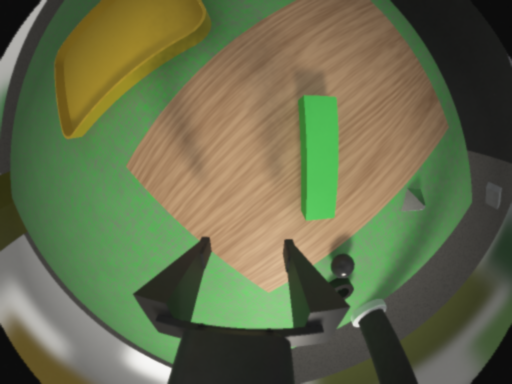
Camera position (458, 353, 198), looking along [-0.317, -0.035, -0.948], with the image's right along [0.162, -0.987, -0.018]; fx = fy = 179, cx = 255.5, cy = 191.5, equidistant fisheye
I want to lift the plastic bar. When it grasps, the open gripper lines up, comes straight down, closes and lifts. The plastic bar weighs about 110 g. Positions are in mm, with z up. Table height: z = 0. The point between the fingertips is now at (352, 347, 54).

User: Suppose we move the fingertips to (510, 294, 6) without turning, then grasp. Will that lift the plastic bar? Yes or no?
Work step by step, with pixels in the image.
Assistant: Open fingertips: (287, 95) and (349, 103)
Their height above the table: 6 mm
Way in: clear.
The fingers overlap it by 21 mm from their tips.
Width at the pads: 34 mm
Once gripped, the pads press on it head-on.
Weight: about 110 g
Center of mass: (318, 158), 63 mm horizontally from the middle of where it's gripped
The pads can hold that.
Answer: Yes
